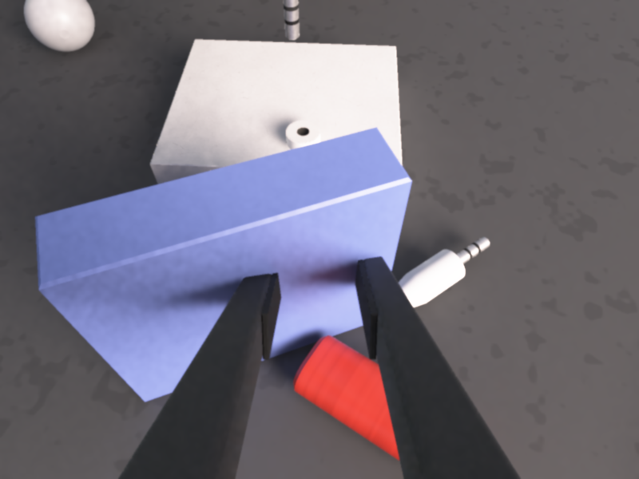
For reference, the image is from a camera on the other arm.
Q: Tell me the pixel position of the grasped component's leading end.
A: [292, 37]
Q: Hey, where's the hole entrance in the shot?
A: [303, 131]
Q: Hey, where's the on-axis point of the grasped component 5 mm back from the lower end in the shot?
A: [291, 18]
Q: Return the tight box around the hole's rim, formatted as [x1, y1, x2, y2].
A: [296, 127, 309, 136]
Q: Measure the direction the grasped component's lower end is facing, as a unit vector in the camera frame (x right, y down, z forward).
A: [0.00, 0.58, 0.82]
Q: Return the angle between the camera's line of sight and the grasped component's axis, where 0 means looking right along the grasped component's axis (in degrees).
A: 58
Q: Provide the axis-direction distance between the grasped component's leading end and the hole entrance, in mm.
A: 33.6
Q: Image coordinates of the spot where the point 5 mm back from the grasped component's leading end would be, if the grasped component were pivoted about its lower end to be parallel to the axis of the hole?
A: [291, 18]
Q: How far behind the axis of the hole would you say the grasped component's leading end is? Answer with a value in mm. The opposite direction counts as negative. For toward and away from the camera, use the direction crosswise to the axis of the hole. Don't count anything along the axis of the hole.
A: -2.6
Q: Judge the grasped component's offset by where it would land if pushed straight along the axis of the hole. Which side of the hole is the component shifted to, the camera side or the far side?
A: The camera side, 2.6 mm.
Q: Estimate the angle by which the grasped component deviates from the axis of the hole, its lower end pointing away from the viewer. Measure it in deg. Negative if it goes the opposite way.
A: 0
